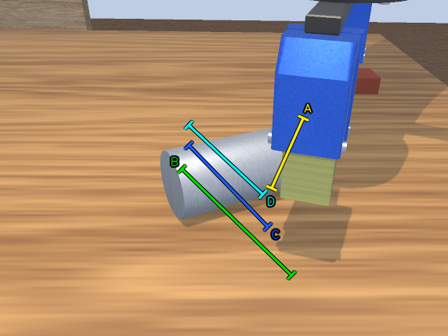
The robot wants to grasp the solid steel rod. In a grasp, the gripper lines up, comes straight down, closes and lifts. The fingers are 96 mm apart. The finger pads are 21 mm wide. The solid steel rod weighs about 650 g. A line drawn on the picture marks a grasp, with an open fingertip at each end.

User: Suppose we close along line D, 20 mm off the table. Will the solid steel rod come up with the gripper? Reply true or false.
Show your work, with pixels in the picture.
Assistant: Open fingertips: [188, 125] and [262, 194]
Way in: clear.
The fingers overlap it by 17 mm from their tips.
Width at the pads: 36 mm
Once gripped, the pads press on it about 10° from head-on.
Weight: about 650 g
Center of mass: [236, 169], 1 mm horizontally from the middle of where it's gripped
The pads can hold that.
Answer: true
